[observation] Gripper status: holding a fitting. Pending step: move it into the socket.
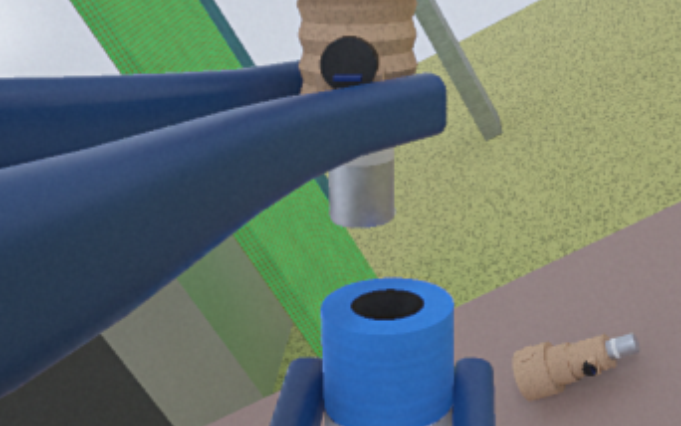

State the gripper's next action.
Move the fitting 0.37 cm to the right and 0.42 cm nearer to the camera. Then slide it straight in.
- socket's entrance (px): [387, 304]
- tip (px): [362, 217]
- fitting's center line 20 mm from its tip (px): [359, 95]
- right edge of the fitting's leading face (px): [393, 216]
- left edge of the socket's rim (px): [350, 305]
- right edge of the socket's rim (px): [424, 302]
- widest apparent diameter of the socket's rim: 74 px
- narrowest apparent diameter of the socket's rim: 31 px
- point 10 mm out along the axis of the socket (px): [386, 244]
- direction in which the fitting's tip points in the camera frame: [0.00, 0.98, 0.20]
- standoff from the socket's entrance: 1.32 cm
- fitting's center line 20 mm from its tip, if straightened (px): [359, 95]
